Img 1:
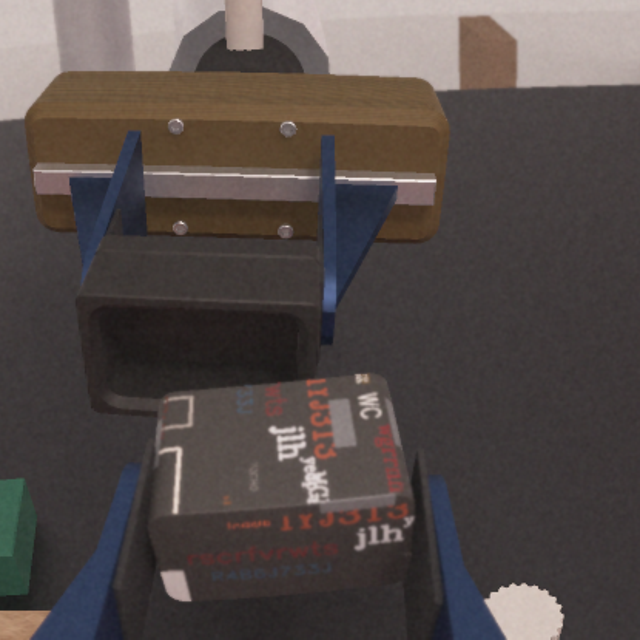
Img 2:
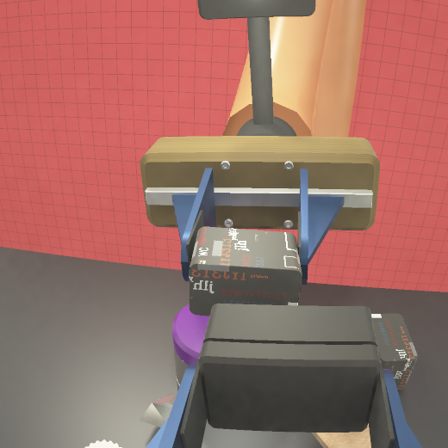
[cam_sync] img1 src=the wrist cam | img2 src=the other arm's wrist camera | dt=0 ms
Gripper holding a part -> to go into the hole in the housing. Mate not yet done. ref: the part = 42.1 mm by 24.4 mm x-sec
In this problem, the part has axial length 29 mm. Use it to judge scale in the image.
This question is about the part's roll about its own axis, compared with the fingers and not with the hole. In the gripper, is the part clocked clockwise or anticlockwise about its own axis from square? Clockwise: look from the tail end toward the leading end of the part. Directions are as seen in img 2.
Anticlockwise
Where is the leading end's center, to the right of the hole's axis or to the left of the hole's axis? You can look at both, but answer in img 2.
Left
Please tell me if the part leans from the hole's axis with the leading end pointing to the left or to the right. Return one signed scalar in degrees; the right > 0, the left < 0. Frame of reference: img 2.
5
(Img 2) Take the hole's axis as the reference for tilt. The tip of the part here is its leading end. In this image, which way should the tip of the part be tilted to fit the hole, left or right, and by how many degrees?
Left, 5 degrees
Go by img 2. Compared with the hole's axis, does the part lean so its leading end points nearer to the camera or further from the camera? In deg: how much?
1° nearer
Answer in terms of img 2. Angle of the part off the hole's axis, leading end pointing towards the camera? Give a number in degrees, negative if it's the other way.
1
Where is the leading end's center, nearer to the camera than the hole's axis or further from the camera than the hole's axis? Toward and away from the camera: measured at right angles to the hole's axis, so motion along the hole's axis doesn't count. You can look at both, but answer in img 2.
Nearer
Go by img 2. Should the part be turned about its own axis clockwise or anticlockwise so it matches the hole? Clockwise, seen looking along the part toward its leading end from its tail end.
Clockwise
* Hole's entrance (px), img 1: (197,363)
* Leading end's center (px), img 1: (277,431)
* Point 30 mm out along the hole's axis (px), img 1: (179,462)
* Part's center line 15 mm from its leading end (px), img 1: (280,489)
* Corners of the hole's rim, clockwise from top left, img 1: (95,311), (299,320), (295,411), (106,401)
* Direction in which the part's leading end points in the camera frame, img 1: [0.00, -0.49, 0.87]
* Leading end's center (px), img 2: (244,293)
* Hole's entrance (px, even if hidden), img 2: (290,343)
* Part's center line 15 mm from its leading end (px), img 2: (244,272)
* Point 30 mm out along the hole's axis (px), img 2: (291,291)
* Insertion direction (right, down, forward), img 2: [-0.07, 0.45, -0.89]
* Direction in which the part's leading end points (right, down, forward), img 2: [0.01, 0.44, -0.90]
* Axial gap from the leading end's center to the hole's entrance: 23 mm
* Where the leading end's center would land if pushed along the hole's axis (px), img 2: (237,334)
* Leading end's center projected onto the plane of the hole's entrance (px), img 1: (281,355)
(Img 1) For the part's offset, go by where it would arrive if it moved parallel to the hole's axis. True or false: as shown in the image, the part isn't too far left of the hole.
True
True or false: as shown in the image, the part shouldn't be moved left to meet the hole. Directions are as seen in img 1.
False
